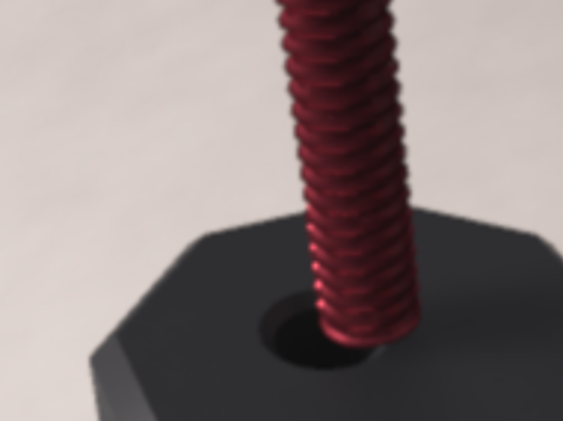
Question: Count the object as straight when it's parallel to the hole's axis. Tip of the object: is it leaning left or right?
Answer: Right.
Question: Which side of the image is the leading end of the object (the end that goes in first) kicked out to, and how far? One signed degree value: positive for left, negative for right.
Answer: -5°
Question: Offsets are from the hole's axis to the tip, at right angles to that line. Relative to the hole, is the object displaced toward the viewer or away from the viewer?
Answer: Toward the viewer
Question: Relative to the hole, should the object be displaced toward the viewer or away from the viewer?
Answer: Away from the viewer
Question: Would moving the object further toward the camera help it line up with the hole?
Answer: No
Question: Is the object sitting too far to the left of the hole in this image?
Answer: No
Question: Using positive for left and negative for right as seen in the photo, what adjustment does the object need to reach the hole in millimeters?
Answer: +3.5 mm
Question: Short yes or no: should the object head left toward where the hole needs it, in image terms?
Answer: Yes
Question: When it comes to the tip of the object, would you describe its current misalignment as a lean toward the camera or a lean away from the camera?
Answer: Toward
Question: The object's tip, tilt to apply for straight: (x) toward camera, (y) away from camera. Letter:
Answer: y
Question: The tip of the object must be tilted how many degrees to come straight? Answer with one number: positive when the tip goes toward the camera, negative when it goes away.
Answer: -2°
